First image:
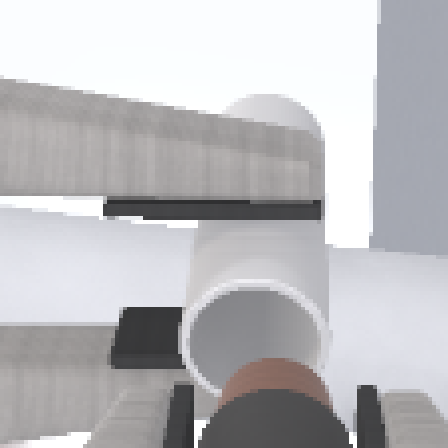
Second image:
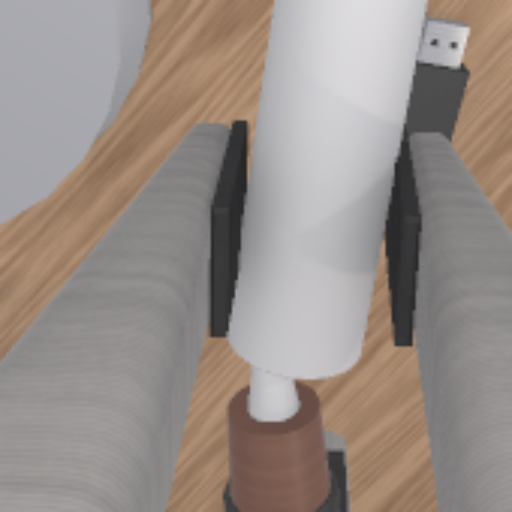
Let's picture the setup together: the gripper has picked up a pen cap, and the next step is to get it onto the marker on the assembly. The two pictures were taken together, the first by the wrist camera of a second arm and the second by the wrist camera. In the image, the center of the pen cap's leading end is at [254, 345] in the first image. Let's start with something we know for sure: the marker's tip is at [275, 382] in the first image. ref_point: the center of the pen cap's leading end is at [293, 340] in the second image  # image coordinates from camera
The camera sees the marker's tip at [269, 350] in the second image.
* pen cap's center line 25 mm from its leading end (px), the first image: [261, 241]
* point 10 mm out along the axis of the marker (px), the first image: [275, 351]
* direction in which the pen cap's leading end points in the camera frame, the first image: [-0.03, 0.49, -0.87]
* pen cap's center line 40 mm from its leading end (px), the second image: [345, 28]
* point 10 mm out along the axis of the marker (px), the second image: [263, 278]
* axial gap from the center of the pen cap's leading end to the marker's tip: 2.7 mm
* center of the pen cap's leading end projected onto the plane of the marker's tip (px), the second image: [295, 359]
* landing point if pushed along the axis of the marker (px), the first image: [254, 353]

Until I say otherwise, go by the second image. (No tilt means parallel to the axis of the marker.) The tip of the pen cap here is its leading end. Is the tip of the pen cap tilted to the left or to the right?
The tip is tilted to the left.

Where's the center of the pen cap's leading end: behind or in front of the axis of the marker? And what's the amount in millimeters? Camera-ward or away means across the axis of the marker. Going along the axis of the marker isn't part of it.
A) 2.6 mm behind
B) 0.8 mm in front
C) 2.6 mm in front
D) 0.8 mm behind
C

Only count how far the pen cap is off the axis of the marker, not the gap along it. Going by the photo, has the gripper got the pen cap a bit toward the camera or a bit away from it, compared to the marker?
A bit toward the camera, 2.6 mm.

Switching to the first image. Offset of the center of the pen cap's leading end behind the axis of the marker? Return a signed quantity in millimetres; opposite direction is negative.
-3.3

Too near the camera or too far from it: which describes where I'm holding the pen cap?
Too near the camera.
